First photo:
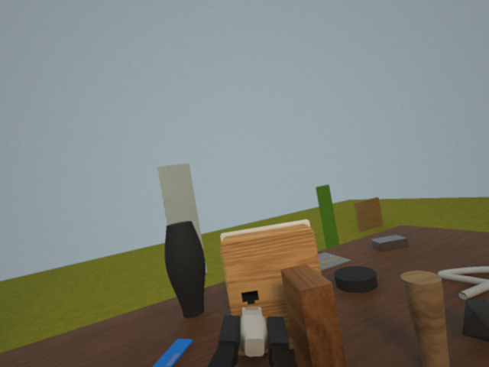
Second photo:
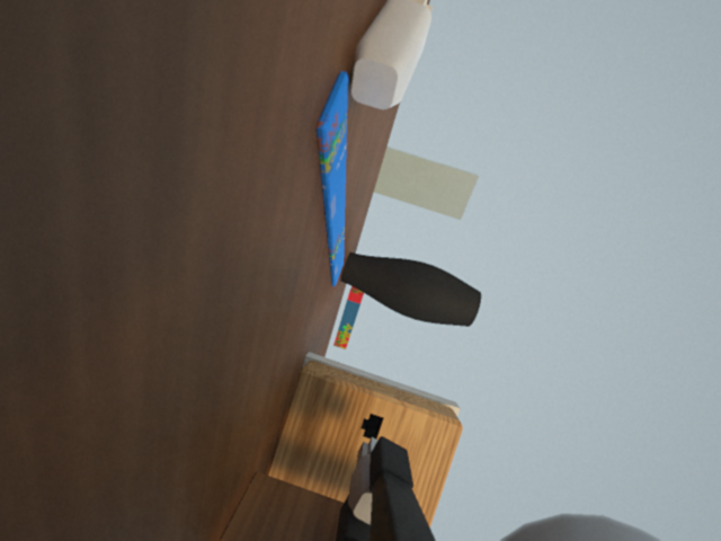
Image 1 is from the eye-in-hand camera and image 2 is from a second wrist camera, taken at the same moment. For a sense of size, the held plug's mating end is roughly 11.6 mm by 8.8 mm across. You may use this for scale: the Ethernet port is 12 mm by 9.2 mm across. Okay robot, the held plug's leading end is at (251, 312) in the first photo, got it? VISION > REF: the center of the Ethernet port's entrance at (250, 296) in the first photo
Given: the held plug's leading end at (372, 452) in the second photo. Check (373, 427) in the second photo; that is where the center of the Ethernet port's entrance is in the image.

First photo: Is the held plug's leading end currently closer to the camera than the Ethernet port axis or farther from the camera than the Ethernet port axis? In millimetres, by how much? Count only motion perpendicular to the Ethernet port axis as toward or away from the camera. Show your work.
The first photo: tip at (251, 312), Ethernet port at (250, 296)
The second photo: tip at (372, 452), Ethernet port at (373, 427)
Let g be the gap along the axis, d the offset away from the first photo's camera, and s the offset to the right in the first photo
s ≈ 1.2 mm
In the first photo it looks 9.0 mm out along the axis: 0.41 g + 0.91 d - 0.01 s = 9.0
In the second photo it looks 9.8 mm out along the axis: 0.38 g - 0.44 d + 0.81 s = 9.8
Solving: g = 22.8 mm, d = -0.4 mm
Answer: 0.4 mm closer
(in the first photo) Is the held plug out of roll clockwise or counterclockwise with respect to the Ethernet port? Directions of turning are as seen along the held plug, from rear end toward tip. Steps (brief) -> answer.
Across its tip, its midline runs from (242, 312) to (260, 312)
Matched to the Ethernet port, that would run from (242, 314) to (260, 310)
So it's rolled about 10° clockwise
Answer: clockwise
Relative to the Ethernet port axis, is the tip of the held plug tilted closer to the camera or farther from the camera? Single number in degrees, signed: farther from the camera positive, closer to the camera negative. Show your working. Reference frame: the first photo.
If it were straight, the held plug would be seen about 27° from end-on
It's seen about 26° from end-on
Its rear end leans 27 - 26 = 1° closer to the camera, so its tip points farther from the camera
Answer: 1
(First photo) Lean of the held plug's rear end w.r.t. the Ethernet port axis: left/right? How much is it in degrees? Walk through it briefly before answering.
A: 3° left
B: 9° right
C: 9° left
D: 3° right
Tip at (251, 312)
30 mm back along its center line: (254, 342)
If it were straight, that would be at (250, 342)
The difference has a component of 3.4 px right
At about 2.0 px/mm, that's 3.4 / 2.0 = 1.7 mm
Its rear end leans asin(1.7 / 30) = 3° that way, so its tip points left
Answer: D
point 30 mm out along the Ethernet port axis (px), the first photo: (249, 318)
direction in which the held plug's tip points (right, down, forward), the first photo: [-0.02, 0.02, 1.00]
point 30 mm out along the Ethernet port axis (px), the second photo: (372, 458)
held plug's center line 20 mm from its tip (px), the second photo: (370, 481)
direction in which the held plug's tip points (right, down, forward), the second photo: [0.05, -0.05, 1.00]
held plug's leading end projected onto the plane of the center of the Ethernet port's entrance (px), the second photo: (372, 429)
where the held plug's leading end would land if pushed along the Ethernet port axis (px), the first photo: (251, 296)
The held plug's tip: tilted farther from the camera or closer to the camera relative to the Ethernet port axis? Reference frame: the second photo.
closer
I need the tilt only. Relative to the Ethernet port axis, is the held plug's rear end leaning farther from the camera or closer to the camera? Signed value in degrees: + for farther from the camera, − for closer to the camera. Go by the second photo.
3
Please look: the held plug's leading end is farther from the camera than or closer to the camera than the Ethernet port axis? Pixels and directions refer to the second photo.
farther
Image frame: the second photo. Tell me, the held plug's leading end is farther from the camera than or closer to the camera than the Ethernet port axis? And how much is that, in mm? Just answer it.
1.1 mm farther
